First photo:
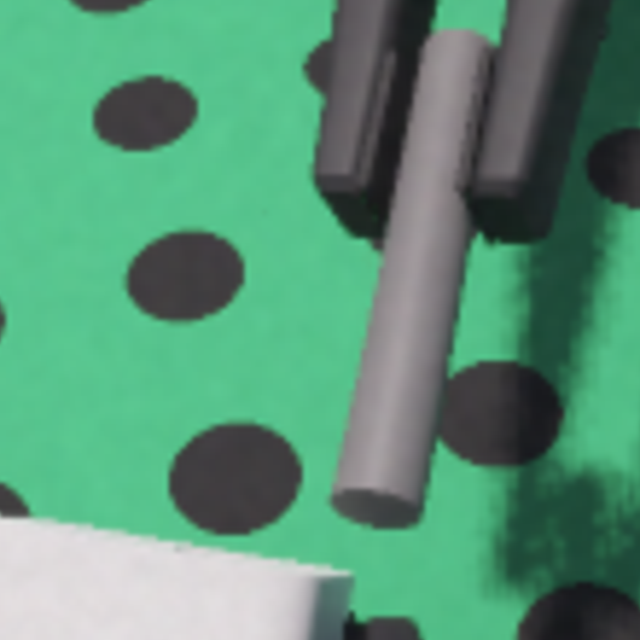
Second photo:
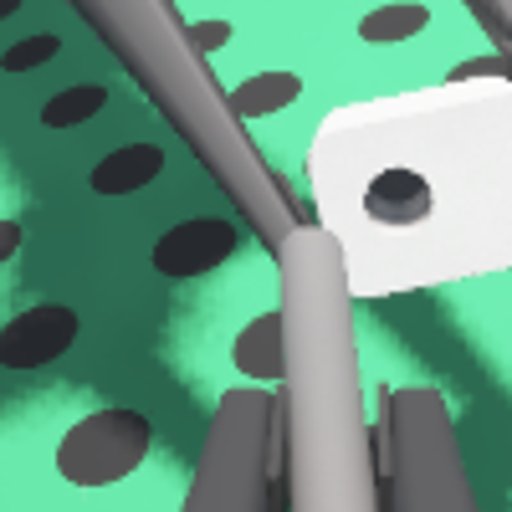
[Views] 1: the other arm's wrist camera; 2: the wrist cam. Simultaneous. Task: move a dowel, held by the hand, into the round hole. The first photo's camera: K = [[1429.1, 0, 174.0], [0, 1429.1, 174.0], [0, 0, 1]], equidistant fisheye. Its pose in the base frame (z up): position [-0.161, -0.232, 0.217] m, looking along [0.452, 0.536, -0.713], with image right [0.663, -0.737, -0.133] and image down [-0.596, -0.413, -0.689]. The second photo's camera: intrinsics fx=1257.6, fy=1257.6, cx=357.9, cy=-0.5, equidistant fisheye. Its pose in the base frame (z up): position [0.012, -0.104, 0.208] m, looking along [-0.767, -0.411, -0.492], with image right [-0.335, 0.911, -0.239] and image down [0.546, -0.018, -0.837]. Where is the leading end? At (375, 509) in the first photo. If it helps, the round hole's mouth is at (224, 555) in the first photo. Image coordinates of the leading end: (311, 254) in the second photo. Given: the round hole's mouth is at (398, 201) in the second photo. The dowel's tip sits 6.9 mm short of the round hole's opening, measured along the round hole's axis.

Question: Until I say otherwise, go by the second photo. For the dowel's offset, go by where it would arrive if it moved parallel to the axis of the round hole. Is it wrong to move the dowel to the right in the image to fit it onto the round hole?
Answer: No
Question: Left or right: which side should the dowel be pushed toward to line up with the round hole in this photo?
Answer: right
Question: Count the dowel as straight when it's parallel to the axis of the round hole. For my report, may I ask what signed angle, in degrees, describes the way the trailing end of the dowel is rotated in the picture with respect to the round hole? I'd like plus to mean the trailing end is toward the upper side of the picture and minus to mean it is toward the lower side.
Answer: -22°
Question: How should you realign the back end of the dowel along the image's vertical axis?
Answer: Tilt it up
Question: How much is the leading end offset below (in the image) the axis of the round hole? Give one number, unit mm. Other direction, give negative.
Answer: 6.6
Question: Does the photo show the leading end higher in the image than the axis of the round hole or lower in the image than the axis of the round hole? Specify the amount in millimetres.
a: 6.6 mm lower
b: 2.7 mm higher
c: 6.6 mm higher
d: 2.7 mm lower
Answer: a
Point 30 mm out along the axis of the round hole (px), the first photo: (270, 267)
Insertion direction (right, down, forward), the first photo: [-0.16, 0.96, -0.22]
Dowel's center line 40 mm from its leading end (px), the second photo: (328, 442)
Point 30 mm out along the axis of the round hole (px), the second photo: (402, 242)
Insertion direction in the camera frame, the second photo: [0.02, -0.01, 1.00]
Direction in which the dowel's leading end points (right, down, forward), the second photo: [-0.08, -0.39, 0.92]
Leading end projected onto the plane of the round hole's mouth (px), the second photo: (313, 244)
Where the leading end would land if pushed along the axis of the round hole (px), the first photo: (365, 576)
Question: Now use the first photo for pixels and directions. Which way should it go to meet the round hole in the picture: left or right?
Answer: Left
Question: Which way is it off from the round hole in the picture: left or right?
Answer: Right
